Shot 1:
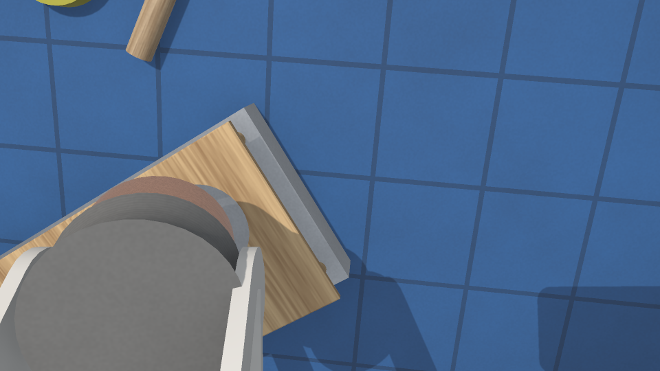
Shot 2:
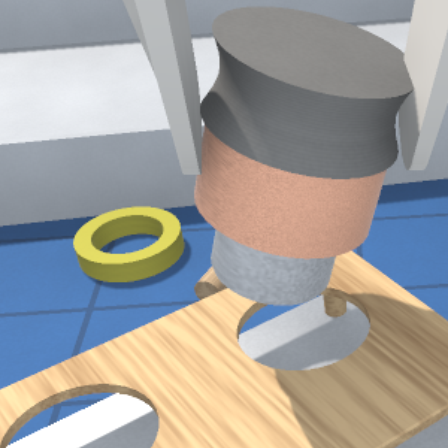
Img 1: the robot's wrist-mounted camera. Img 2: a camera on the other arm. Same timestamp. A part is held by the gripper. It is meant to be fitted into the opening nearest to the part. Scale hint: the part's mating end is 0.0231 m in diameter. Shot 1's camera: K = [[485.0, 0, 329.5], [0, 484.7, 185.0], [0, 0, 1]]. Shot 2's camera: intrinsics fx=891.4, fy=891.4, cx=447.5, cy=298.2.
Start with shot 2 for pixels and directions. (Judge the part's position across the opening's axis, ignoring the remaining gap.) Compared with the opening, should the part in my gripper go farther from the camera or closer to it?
It should go closer to the camera.
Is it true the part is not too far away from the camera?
No
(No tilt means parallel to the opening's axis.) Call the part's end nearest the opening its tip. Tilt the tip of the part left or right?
Right
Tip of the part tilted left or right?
Left
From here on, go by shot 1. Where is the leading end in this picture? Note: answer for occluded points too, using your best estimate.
(166, 224)
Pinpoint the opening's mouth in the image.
(201, 230)
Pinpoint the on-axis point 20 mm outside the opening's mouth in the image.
(173, 261)
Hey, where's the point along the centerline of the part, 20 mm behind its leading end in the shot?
(156, 257)
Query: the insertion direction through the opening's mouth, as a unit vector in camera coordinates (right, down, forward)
[0.08, -0.27, 0.96]
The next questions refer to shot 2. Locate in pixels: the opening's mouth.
(303, 325)
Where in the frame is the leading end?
(270, 270)
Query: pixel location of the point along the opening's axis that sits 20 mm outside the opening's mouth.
(293, 241)
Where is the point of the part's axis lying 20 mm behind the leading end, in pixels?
(289, 182)
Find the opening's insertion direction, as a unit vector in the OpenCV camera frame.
[0.00, 0.79, 0.61]
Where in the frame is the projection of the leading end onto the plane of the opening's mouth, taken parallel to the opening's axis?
(276, 311)
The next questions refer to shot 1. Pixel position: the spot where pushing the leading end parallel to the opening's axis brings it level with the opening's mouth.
(181, 211)
